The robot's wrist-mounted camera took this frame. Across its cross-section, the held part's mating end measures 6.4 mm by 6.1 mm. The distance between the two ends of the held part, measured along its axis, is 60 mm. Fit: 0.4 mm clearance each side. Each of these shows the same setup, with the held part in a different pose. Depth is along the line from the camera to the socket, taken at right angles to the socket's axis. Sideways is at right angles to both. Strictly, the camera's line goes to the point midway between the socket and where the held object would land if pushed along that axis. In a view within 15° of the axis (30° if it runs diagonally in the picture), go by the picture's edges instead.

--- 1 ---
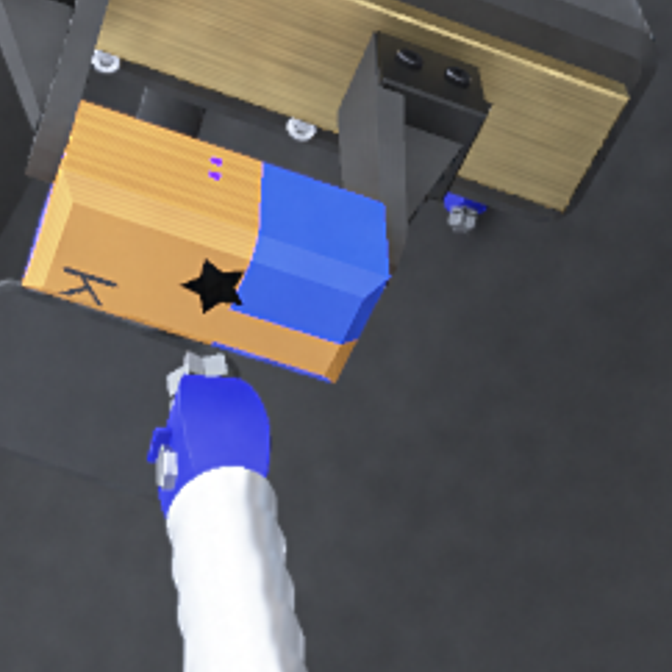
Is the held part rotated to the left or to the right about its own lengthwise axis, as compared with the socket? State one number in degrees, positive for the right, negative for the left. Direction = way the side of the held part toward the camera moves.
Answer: -7

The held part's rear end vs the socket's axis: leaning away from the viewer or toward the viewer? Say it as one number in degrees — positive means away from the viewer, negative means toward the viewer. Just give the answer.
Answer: +4

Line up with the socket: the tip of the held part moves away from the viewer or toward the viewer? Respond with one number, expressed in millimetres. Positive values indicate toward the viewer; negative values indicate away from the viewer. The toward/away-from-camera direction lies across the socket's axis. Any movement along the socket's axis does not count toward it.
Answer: -4

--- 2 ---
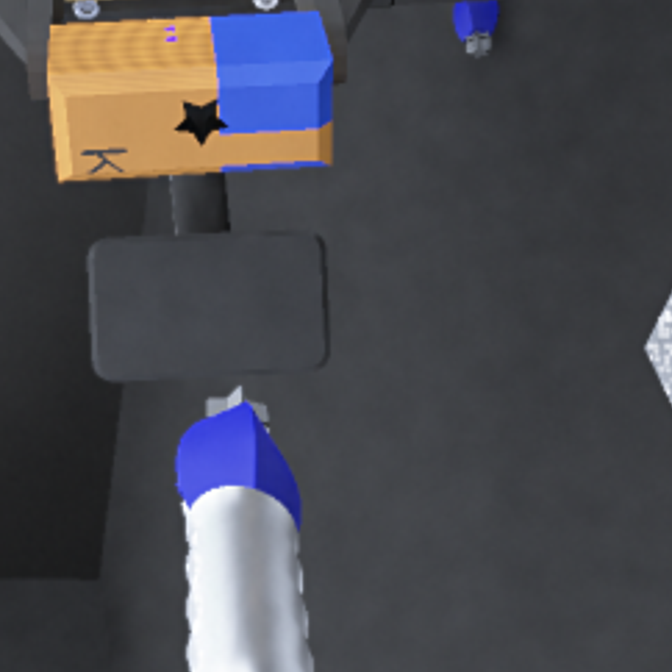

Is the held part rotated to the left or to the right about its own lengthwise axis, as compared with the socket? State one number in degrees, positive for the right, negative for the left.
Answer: -25

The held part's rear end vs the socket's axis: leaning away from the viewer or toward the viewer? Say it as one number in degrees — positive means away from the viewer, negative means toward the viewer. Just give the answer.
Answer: -3

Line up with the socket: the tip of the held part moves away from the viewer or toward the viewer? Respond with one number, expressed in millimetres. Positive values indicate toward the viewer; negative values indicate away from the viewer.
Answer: 0

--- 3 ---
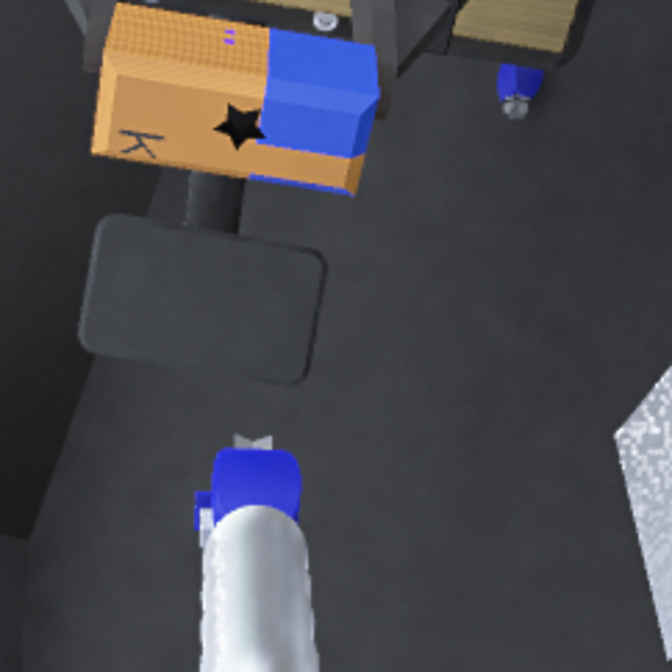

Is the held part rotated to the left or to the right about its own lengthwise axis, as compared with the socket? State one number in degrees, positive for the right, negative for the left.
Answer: -6

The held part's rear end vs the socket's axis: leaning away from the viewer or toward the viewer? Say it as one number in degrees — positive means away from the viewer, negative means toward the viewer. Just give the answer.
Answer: -11

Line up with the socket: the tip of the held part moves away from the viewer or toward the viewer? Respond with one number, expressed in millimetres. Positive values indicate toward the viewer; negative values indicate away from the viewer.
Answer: +2

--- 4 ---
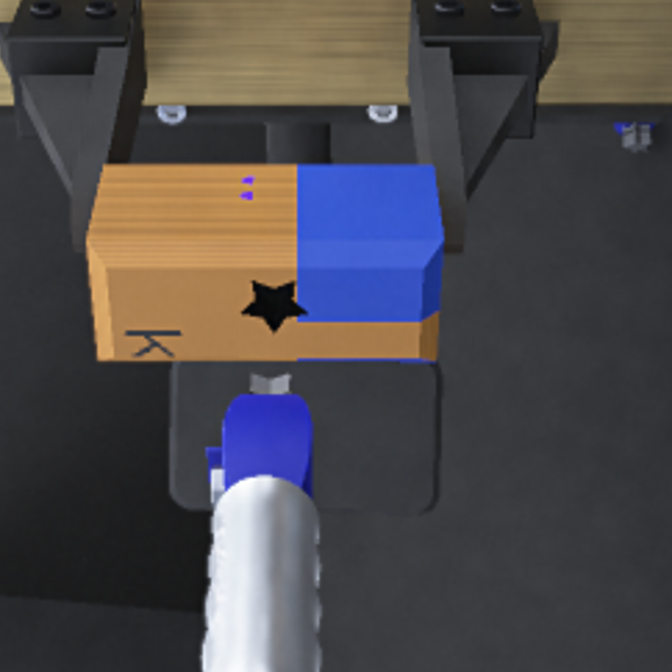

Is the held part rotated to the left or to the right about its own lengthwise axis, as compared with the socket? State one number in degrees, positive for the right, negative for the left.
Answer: 0

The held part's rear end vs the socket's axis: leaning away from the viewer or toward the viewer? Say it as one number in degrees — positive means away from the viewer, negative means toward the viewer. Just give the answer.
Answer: 0

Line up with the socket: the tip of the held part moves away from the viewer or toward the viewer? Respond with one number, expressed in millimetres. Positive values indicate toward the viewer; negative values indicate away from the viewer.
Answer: 0

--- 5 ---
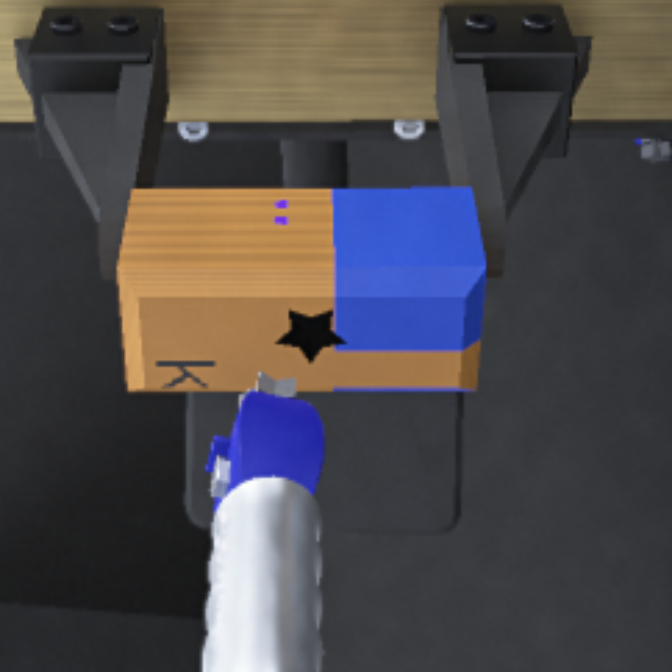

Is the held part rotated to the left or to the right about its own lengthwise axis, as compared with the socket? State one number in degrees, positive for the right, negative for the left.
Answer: +14

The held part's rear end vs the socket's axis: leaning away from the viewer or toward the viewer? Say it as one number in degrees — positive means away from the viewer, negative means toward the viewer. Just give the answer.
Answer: 0

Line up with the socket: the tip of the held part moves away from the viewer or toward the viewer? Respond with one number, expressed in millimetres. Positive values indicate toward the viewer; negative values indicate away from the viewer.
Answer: 0

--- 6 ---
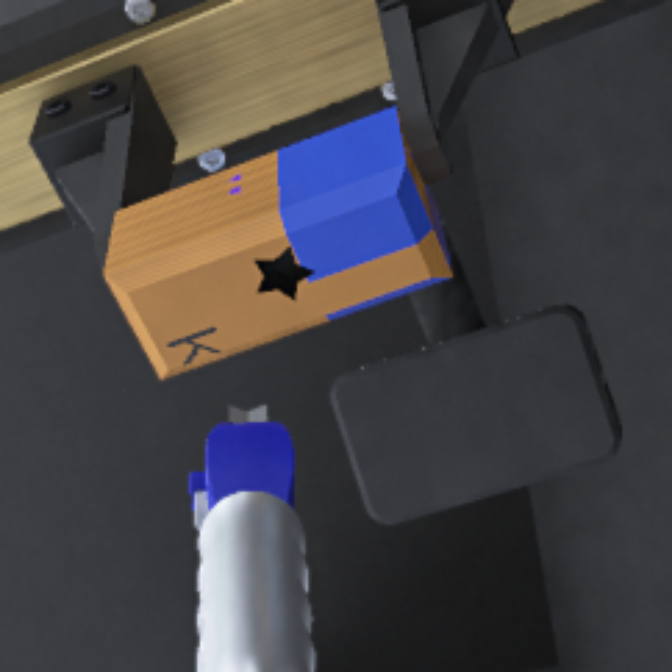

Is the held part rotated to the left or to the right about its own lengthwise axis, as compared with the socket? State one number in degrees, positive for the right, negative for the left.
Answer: +22

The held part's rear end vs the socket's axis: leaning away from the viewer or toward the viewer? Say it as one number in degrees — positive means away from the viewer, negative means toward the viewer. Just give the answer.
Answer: -2

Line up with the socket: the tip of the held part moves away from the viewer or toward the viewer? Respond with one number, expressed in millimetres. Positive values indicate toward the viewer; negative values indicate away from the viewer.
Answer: +2

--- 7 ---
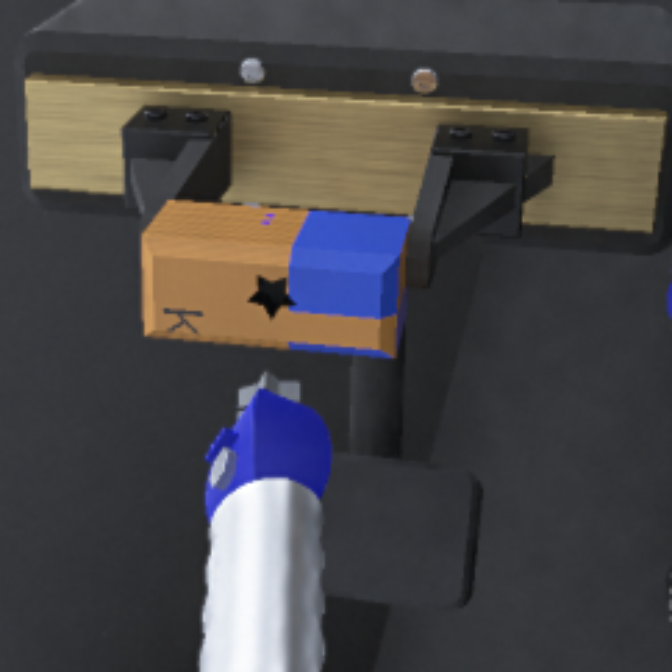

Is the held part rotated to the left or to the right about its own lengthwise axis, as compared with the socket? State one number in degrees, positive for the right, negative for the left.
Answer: +28

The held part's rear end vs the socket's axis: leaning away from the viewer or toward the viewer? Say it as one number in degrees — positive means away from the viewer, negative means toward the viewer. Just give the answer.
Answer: +8

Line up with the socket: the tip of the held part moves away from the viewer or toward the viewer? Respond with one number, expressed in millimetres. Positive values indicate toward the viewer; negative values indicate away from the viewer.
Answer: -22

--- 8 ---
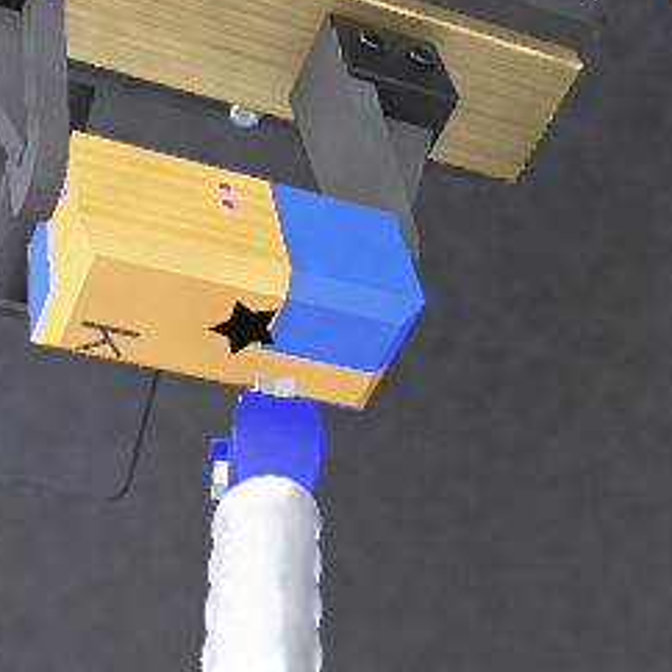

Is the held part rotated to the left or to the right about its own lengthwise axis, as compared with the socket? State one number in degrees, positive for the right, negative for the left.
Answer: -11

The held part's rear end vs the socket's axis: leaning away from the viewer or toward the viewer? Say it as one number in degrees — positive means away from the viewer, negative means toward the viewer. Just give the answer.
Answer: -5

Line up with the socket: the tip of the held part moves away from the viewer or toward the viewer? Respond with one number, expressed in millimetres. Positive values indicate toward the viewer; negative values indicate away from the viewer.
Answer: +2
